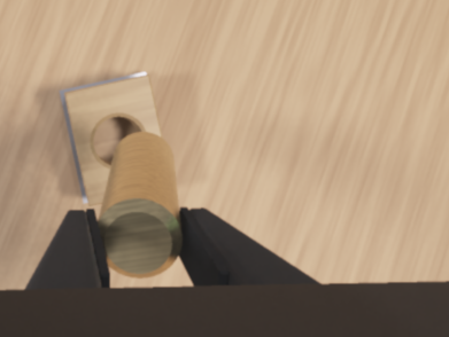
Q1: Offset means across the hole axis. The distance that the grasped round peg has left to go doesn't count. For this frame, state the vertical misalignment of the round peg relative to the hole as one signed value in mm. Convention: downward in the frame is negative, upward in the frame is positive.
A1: -2.9 mm

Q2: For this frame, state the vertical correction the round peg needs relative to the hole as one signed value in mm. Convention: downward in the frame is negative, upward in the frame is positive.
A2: +2.9 mm

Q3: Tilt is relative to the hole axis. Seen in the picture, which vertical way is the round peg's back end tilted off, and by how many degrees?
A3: Down, 12°

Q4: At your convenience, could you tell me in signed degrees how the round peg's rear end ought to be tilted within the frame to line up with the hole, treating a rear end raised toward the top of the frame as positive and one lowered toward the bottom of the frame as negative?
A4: +12°

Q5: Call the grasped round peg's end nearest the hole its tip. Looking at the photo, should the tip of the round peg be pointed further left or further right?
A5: It should be pointed further left.

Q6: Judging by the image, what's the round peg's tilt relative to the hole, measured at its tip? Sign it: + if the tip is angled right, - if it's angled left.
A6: 8°

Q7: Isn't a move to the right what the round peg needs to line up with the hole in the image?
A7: No
